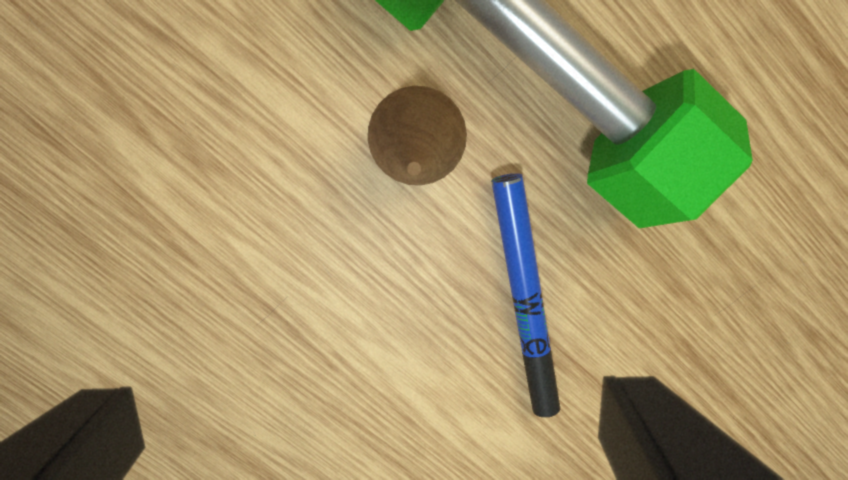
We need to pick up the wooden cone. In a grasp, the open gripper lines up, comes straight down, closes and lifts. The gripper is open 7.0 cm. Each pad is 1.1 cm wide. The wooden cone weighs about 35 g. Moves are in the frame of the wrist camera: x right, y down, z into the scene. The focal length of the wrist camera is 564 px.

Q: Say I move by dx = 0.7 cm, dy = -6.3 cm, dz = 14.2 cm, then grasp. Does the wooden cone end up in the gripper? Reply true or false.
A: true

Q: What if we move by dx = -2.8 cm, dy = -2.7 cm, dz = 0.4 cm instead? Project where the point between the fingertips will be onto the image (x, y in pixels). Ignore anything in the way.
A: (198, 236)
